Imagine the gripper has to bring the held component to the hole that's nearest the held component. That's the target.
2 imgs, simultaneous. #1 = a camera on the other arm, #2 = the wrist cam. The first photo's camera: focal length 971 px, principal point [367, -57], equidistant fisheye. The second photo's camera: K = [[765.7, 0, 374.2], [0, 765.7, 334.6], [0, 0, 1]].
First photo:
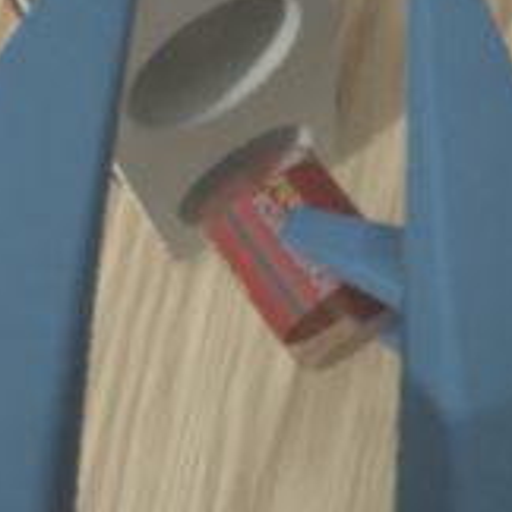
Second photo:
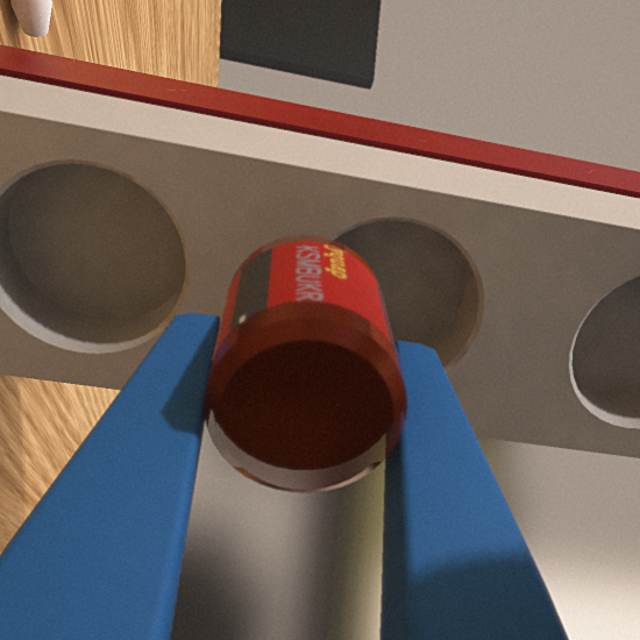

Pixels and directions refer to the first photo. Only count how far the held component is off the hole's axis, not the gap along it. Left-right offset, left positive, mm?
7.7 mm
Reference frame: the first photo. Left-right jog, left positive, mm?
-7.7 mm
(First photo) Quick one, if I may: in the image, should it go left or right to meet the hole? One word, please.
right
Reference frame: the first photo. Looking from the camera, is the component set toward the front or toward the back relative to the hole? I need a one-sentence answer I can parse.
It is set toward the back.
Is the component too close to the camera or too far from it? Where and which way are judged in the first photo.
Too far
